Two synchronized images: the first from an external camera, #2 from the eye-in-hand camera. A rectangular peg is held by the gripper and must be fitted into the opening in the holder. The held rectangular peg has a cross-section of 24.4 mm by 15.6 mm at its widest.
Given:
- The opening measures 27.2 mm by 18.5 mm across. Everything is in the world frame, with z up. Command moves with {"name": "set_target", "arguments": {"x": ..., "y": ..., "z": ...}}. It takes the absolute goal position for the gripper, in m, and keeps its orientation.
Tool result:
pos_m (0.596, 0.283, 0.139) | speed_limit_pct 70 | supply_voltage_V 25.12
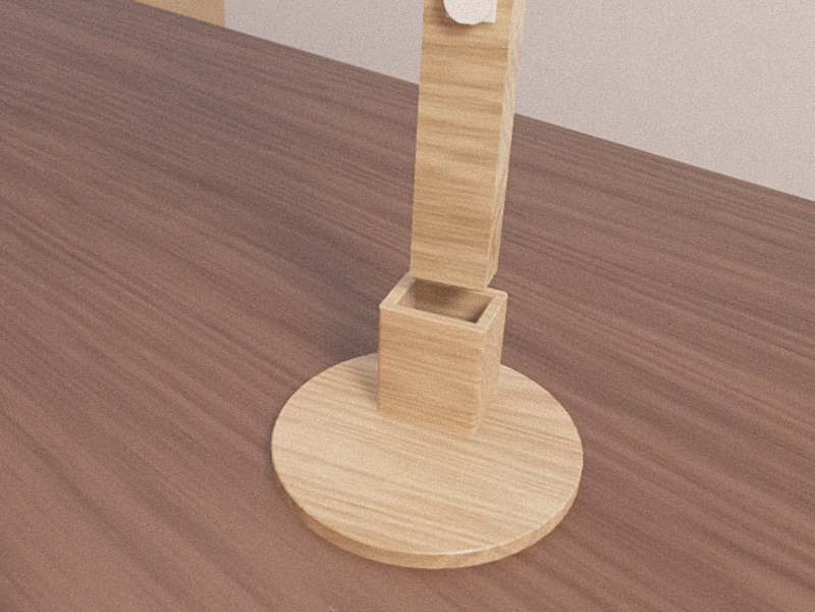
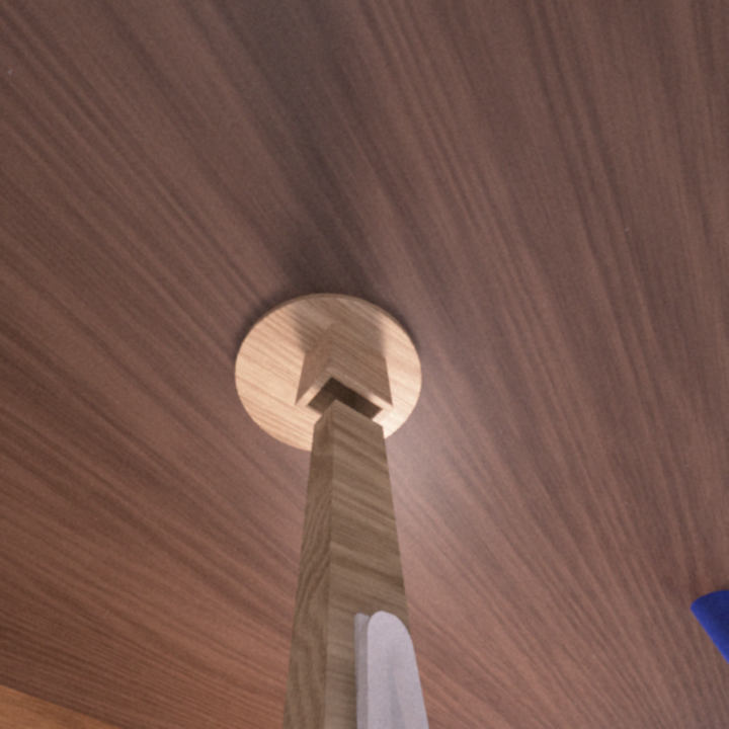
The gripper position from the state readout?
(0.596, 0.283, 0.139)
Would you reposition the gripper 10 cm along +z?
{"name": "set_target", "arguments": {"x": 0.596, "y": 0.283, "z": 0.239}}
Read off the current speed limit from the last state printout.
70%
